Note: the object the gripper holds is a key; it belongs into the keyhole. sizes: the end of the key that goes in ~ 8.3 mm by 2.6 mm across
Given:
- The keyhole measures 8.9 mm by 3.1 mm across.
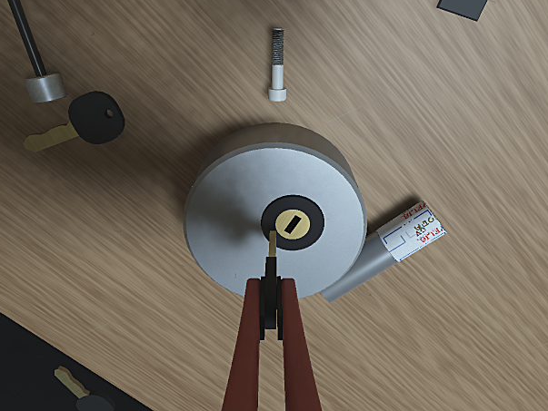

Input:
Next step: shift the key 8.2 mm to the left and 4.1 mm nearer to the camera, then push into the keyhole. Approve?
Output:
Not yet. That move goes the wrong way. Turn the key 31.6° clockwise, as seen from its back end. Move the key 8.2 mm to the right and 4.1 mm nearer to the camera. Then slide it straight in.
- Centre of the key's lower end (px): [273, 235]
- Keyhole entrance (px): [292, 224]
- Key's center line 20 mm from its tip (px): [272, 262]
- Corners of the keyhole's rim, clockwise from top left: [295, 214], [301, 218], [290, 234], [283, 230]
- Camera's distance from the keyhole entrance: 17.4 cm
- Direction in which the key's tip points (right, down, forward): [0.03, -0.42, 0.91]
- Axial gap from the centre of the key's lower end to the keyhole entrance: 2.2 mm
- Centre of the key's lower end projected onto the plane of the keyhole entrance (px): [273, 233]
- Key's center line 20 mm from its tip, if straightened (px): [272, 264]
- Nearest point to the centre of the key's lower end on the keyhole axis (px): [292, 227]
